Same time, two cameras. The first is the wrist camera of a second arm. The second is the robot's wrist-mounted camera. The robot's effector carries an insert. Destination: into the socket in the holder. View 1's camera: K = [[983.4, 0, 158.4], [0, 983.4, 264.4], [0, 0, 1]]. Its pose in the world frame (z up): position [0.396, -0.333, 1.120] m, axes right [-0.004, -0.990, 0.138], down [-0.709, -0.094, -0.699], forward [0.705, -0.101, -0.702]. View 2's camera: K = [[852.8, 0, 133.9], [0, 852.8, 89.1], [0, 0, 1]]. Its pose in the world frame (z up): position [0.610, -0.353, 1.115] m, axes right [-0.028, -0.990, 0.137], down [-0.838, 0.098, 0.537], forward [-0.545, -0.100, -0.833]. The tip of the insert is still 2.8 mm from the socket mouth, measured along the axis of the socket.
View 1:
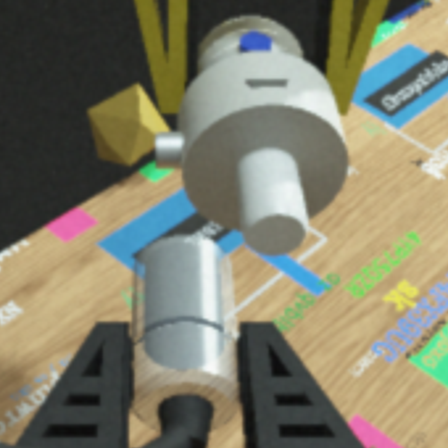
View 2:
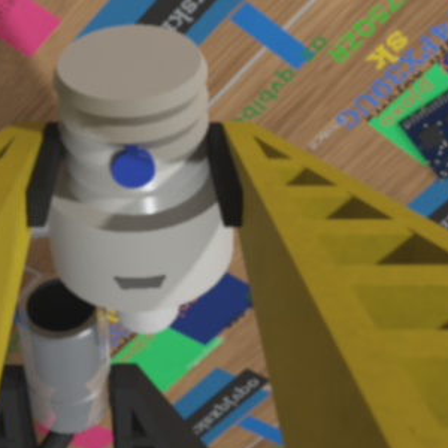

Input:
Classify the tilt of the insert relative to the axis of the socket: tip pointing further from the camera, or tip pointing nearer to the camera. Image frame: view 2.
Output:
Nearer
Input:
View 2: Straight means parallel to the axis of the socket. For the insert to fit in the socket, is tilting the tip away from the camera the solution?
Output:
Yes
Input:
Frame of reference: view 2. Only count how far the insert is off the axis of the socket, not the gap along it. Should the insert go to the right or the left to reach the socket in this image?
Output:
The left
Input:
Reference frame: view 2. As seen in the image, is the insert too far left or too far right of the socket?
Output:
Too far right
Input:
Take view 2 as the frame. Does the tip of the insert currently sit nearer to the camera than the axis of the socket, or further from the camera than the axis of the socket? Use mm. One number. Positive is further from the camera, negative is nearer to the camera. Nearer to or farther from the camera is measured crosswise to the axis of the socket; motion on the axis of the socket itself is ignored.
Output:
-5.6
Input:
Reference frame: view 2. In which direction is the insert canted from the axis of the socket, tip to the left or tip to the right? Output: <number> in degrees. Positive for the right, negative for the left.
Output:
2
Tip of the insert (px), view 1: (276, 235)
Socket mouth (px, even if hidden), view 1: (182, 268)
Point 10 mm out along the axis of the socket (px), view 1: (181, 223)
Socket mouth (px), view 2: (61, 303)
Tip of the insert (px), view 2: (146, 312)
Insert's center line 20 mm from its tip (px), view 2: (140, 218)
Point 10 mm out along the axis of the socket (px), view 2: (56, 261)
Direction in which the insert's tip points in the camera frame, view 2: [0.06, 0.84, 0.55]
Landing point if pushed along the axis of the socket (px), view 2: (147, 323)
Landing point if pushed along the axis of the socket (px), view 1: (277, 248)
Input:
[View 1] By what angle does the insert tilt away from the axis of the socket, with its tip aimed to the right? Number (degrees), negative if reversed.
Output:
2
